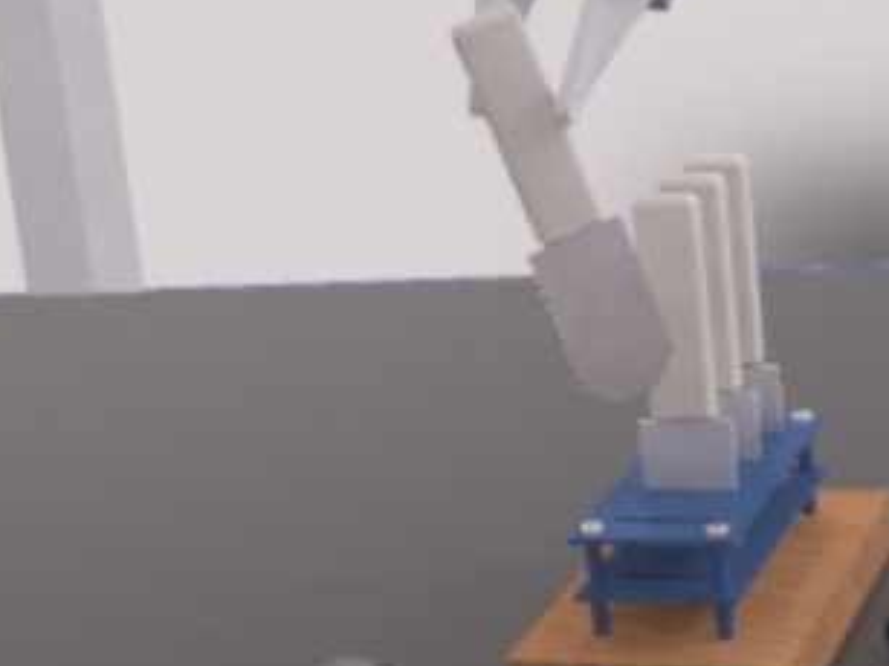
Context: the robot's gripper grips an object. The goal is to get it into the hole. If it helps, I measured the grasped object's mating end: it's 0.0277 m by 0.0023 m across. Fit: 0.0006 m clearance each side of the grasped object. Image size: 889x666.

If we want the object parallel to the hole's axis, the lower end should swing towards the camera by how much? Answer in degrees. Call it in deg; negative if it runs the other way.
+9.9
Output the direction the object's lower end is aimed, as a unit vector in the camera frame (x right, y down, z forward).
[0.41, 0.84, 0.35]
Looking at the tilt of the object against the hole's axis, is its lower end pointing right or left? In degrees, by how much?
right, 15.4°
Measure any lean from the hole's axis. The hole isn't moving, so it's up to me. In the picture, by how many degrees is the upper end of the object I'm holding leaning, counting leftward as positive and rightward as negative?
15.4°
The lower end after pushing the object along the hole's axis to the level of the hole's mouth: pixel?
(650, 517)
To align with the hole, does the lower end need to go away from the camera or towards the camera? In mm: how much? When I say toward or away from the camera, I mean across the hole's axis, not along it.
Hard to tell from this view: somewhere between 12.0 mm towards and 1.0 mm towards. I'd look again from closer, or from another side.
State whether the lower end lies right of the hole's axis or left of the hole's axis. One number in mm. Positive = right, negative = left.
-3.8
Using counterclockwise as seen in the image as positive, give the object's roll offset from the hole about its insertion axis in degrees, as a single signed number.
31.4
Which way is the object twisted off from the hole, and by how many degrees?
Counterclockwise, 31.4°
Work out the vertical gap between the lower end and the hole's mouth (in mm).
37.1 mm
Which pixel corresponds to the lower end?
(638, 392)
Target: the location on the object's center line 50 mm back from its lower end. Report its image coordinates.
(574, 238)
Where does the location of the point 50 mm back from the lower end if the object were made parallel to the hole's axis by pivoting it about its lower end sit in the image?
(621, 218)
